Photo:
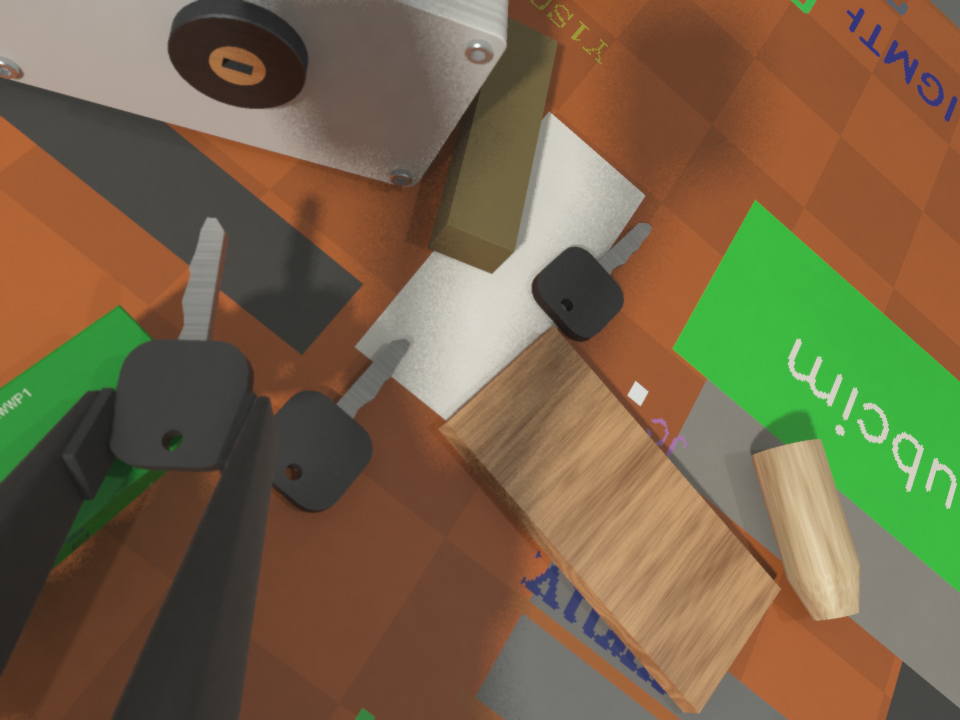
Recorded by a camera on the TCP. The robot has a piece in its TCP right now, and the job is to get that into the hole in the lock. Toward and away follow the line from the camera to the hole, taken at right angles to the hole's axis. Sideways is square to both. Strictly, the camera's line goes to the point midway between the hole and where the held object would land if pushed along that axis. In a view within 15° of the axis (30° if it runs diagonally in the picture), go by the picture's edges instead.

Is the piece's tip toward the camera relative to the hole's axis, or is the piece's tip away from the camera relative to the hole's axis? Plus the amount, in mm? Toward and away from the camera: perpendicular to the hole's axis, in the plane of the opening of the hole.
toward, 0.5 mm

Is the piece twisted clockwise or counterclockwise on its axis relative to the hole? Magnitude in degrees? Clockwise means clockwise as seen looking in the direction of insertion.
counterclockwise, 25°

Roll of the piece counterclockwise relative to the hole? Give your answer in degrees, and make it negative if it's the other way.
25

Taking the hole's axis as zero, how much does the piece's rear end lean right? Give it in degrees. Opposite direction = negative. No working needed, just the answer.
1

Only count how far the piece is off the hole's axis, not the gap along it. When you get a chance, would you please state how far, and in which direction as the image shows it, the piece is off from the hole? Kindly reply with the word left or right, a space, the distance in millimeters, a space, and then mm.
right 1.1 mm

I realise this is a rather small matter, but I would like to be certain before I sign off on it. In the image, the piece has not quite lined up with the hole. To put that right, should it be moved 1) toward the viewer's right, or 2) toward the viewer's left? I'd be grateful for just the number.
2

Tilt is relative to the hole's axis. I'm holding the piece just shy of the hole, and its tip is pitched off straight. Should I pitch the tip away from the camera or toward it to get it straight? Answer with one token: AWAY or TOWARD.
AWAY

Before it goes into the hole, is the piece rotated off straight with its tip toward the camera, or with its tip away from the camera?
It's rotated with its tip toward the camera.

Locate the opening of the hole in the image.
(237, 66)

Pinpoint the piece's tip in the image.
(213, 221)

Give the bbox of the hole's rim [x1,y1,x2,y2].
[221, 56, 253, 75]

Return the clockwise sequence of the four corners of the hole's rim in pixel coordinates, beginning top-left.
(223, 56), (253, 66), (251, 75), (221, 66)

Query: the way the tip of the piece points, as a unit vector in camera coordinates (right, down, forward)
[0.05, -0.94, 0.34]

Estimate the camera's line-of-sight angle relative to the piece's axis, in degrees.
63°

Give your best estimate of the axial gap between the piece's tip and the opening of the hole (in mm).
39.3 mm

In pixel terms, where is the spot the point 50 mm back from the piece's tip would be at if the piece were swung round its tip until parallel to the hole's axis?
(168, 461)

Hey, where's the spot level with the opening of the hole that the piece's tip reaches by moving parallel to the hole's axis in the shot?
(243, 66)

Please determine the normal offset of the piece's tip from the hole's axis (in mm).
1.2 mm
